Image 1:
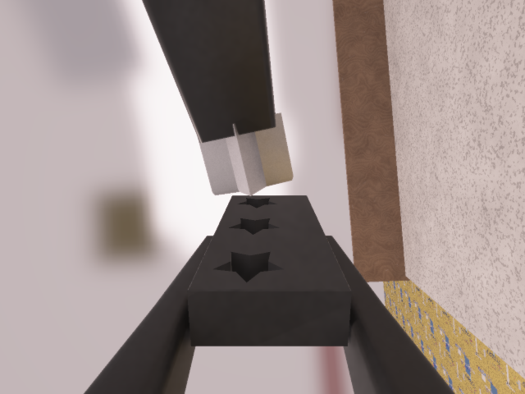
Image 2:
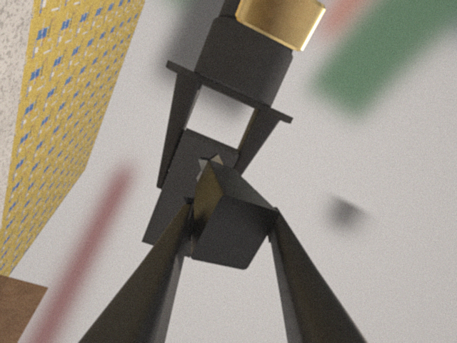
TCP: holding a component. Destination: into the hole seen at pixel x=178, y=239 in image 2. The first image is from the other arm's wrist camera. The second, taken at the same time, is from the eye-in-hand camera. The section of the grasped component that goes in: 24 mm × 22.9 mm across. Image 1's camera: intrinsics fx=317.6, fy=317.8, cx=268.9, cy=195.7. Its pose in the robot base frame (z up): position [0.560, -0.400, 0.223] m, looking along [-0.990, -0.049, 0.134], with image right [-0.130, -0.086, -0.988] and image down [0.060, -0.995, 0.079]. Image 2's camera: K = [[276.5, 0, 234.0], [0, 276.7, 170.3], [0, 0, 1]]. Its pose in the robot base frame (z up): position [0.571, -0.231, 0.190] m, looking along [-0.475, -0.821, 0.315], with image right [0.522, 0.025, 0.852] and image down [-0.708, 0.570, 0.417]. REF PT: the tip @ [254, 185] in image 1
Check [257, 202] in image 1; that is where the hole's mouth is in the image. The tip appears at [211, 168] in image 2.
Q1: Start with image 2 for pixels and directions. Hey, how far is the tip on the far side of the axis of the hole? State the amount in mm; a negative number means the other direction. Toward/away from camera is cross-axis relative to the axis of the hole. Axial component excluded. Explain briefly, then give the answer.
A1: Image 2: tip at [211, 168], hole at [178, 239]
Image 1: tip at [254, 185], hole at [257, 202]
Let g be the gap along the axis, d the offset away from image 2's camera, and s the offset to the right in image 2
s ≈ 13.7 mm
In image 2 it looks -54.1 mm out along the axis: 0.6 g + 0.8 d - 0.03 s = -54.1
In image 1 it looks 5.2 mm out along the axis: 0.96 g + 0.26 d - 0.04 s = 5.2
Solving: g = 30.3 mm, d = -89.9 mm
Answer: -89.9
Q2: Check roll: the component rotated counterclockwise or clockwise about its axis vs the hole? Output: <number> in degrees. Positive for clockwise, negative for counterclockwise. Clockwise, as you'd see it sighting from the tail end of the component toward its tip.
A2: 2
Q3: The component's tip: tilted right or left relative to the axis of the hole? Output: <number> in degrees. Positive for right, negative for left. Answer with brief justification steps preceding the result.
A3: Tip at [211, 168]
50 mm back along its center line: [224, 204]
If it were straight, that would be at [206, 201]
The difference has a component of 17.9 px right
At about 1.73 px/mm, that's 17.9 / 1.73 = 10.3 mm
Its tail end leans asin(10.3 / 50) = 12° that way, so its tip points left
Answer: -12
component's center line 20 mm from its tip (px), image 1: [238, 117]
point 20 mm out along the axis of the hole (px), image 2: [175, 253]
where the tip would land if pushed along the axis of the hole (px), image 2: [212, 155]
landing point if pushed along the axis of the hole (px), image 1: [255, 277]
